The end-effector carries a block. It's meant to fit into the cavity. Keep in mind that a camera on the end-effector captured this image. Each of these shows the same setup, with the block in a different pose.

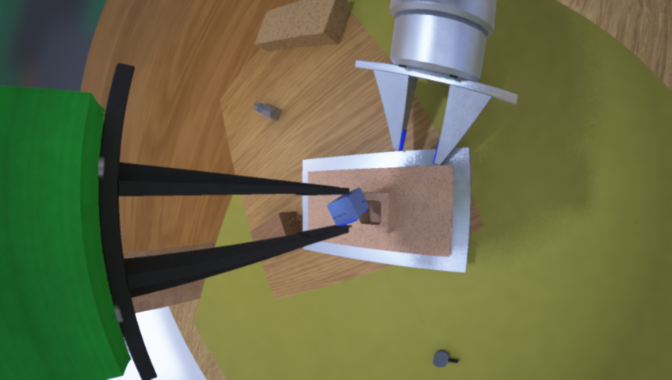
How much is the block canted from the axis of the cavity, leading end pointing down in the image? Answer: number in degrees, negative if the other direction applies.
-14

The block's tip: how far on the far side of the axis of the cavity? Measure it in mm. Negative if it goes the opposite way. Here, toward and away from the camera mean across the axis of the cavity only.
3.1

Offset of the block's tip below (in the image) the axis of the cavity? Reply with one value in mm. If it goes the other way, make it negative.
-9.0

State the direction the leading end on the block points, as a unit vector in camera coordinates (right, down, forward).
[0.38, -0.22, 0.90]

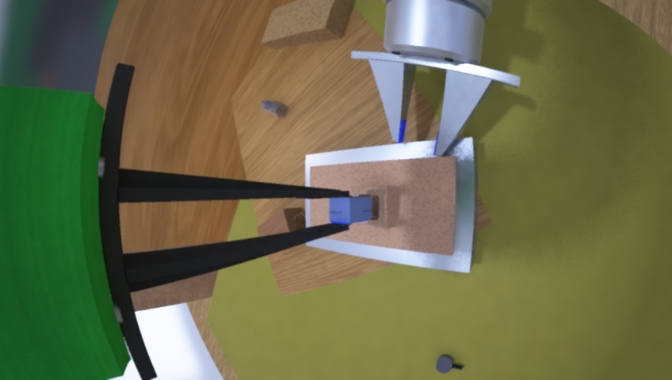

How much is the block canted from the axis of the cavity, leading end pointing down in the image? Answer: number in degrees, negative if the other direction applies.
0

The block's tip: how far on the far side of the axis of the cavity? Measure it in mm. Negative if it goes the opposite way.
0.7

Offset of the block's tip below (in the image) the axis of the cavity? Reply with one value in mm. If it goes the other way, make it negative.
0.2

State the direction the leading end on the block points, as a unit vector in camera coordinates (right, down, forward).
[0.64, 0.00, 0.77]
